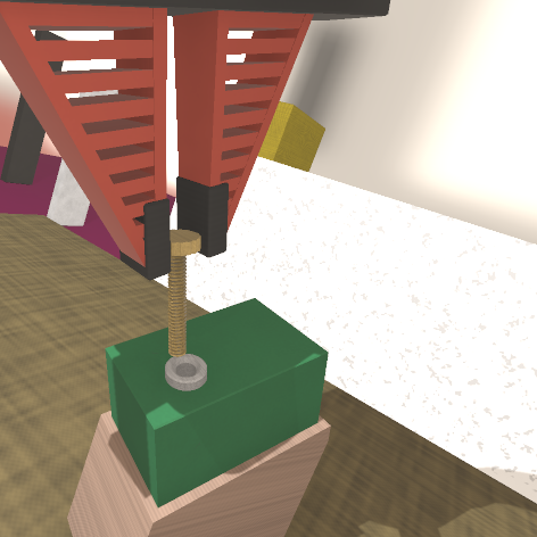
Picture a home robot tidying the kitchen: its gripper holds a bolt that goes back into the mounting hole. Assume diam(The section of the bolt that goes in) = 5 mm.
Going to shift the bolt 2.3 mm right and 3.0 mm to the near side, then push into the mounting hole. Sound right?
No. Tilt the bolt's back end 7° to the near side, pivoting on its tip. Then make that move, and slide it straight in.
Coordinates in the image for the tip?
x=177, y=352
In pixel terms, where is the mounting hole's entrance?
x=186, y=366
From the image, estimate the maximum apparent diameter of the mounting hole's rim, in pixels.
21 px
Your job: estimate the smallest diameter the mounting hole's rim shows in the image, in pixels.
15 px
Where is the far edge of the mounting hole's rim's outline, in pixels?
x=185, y=359
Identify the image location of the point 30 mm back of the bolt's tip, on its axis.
x=177, y=247
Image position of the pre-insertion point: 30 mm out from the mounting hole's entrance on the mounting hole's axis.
x=185, y=267
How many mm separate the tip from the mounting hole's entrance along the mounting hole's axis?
2.3 mm
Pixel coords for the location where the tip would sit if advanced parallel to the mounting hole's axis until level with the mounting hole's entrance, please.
x=177, y=359
